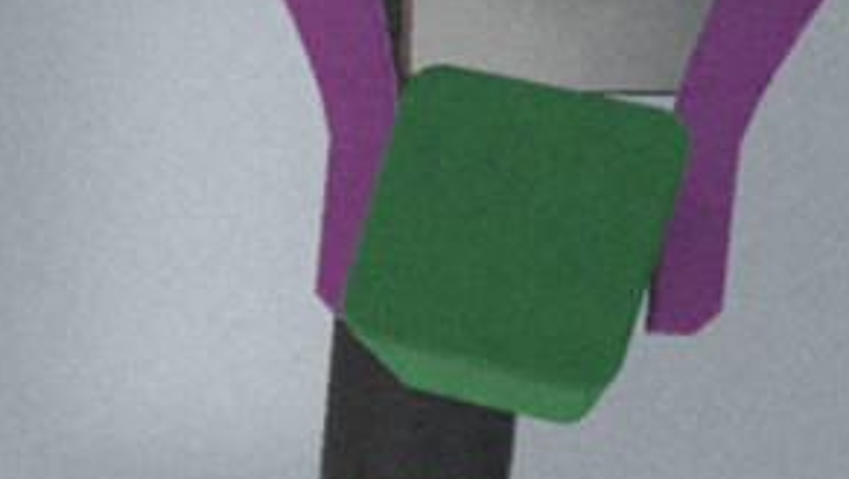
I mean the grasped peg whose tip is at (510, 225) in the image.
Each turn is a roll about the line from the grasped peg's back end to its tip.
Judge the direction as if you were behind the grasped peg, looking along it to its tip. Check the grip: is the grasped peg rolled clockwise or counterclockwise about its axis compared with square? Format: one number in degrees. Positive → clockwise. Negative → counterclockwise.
-11
